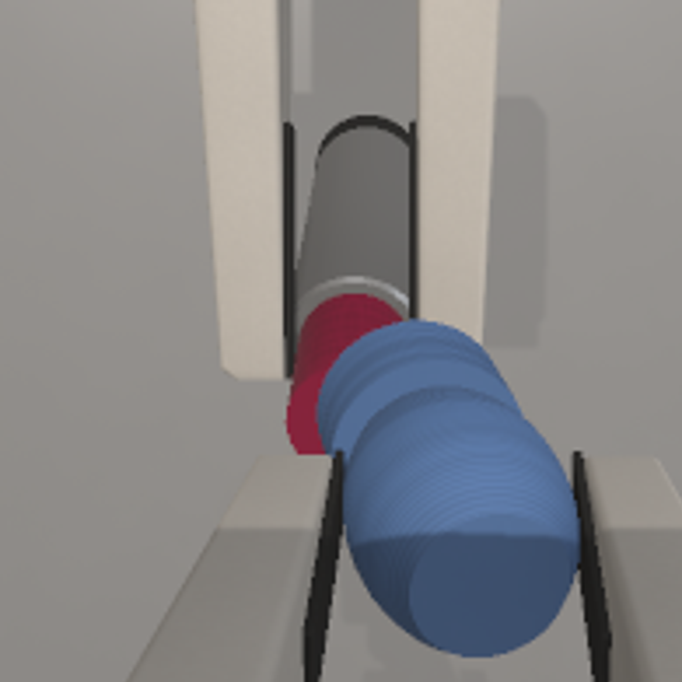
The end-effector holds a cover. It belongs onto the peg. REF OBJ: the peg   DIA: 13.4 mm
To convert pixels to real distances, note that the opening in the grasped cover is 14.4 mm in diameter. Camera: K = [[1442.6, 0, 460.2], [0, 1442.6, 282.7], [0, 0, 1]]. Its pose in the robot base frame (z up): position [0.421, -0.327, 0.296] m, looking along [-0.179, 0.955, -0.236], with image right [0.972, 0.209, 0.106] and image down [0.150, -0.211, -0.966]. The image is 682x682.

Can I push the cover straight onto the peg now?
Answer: Not yet. Tilt the cover's back end 11° left, pivoting on its leading end. Move the cover 6 mm left and 3 mm away from the camera. Then slide it straight on.
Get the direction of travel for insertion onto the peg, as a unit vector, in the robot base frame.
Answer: [-0.26, 0.96, 0.12]
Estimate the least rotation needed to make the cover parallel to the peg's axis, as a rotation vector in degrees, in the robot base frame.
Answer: [1, 2, -11]
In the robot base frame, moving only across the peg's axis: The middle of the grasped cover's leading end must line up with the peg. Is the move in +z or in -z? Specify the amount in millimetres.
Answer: 3 mm -z
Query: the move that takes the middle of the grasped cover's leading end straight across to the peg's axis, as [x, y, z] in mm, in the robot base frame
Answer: [-6.1, -1.2, -3.4]
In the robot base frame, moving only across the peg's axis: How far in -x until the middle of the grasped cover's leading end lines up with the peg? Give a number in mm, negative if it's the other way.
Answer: 6
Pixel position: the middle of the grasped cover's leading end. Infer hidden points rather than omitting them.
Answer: [409, 406]
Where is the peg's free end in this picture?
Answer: [348, 422]
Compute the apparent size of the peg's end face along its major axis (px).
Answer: 125
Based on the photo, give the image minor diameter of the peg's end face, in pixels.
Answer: 111
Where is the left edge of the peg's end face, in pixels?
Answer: [285, 420]
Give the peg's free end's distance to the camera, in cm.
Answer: 15.5 cm
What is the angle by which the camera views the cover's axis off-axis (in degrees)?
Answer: 28
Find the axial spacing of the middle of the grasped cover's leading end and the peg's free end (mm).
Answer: 2
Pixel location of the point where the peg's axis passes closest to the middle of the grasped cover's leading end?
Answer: [348, 430]
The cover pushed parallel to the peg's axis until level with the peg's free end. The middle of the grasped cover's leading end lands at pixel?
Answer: [409, 398]
